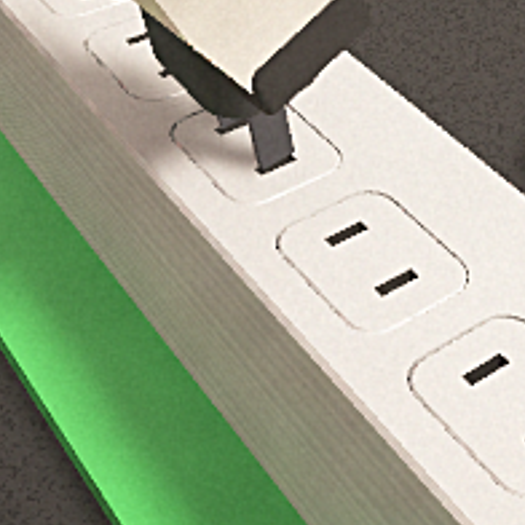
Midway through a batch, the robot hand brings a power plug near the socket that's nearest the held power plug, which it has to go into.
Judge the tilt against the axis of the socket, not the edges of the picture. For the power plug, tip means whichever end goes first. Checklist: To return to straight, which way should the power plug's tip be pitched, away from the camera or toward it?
The tip should be pitched 6° toward the camera.

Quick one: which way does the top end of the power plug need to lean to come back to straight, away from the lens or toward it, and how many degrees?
Away from the lens, 6°

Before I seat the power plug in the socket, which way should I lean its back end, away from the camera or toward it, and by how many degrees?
Away from the camera, by 6 degrees.

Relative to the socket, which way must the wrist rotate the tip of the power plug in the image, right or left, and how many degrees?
Left, 8 degrees

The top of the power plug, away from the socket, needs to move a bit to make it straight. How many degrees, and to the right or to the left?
8° to the right

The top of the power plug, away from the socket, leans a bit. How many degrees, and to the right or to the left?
8° to the left
